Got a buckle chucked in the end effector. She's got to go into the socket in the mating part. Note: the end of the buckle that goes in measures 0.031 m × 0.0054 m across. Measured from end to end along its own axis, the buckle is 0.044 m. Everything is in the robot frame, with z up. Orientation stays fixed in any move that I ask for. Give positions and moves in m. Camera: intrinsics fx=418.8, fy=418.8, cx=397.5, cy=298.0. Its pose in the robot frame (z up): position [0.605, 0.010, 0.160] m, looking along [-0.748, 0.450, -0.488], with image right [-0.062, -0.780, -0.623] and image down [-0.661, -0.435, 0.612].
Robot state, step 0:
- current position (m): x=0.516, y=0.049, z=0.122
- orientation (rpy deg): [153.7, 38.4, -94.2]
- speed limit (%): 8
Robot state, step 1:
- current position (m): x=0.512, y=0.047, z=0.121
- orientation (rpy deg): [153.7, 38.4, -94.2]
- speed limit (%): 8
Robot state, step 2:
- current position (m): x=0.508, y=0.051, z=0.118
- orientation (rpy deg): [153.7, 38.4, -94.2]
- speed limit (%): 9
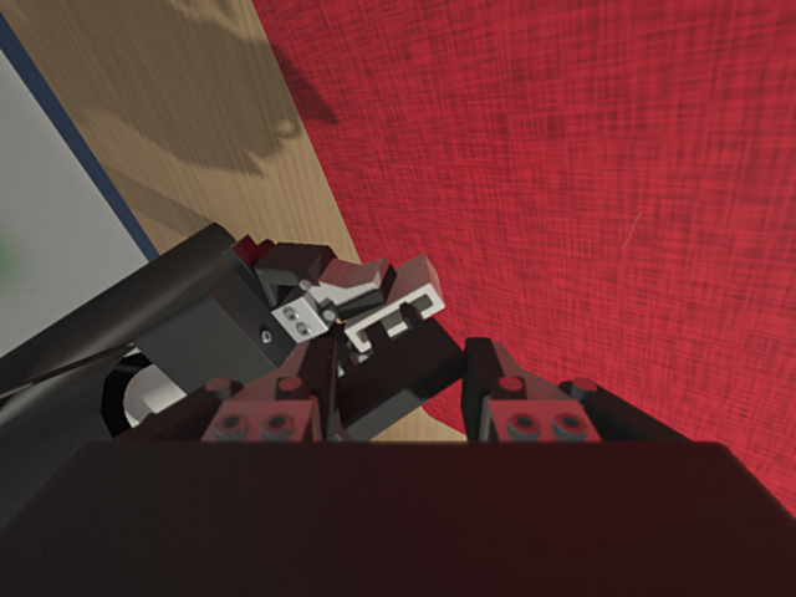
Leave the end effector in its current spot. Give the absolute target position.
x=0.508, y=0.051, z=0.118
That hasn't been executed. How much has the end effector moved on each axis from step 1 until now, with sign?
x=-0.004, y=0.004, z=-0.003
